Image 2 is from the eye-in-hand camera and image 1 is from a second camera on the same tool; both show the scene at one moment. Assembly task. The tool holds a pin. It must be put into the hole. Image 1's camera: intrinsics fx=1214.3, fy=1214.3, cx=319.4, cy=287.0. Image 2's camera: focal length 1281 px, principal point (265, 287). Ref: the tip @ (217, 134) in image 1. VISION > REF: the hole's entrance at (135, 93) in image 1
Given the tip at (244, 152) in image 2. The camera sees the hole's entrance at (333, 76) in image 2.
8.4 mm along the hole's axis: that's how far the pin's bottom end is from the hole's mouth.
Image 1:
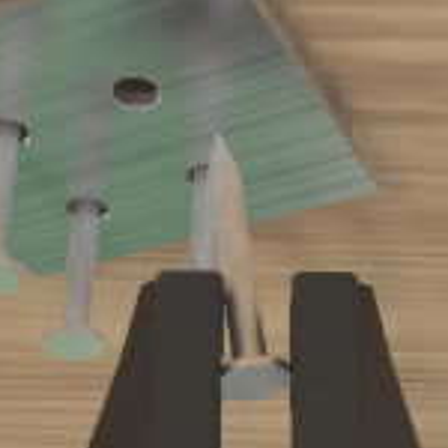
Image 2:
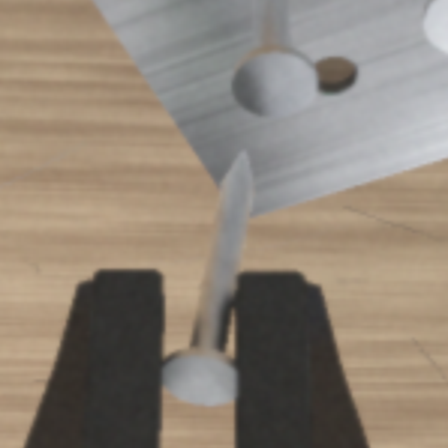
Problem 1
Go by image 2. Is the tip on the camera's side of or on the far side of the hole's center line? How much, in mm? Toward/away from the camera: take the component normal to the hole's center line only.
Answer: Far side, 2.5 mm
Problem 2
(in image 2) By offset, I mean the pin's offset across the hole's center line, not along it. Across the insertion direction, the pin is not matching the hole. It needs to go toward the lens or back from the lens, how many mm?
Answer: Toward the lens, 2.5 mm.
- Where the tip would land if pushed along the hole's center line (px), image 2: (243, 98)
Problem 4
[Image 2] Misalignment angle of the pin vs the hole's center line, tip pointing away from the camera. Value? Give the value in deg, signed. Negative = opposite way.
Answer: +1
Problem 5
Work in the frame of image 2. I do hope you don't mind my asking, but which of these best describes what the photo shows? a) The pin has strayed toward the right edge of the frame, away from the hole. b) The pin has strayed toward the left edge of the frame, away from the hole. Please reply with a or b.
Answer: b
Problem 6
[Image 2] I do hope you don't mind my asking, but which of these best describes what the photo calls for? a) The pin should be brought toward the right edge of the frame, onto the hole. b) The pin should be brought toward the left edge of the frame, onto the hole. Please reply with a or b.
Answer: a
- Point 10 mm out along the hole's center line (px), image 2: (338, 139)
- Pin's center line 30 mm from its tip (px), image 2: (202, 377)
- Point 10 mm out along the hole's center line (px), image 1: (130, 163)
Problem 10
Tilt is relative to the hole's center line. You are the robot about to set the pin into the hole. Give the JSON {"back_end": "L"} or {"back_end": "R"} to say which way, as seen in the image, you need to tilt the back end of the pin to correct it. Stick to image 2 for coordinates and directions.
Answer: {"back_end": "R"}
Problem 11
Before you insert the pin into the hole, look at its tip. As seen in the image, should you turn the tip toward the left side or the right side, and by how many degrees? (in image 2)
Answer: The left side, 8 degrees
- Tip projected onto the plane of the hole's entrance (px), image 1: (219, 75)
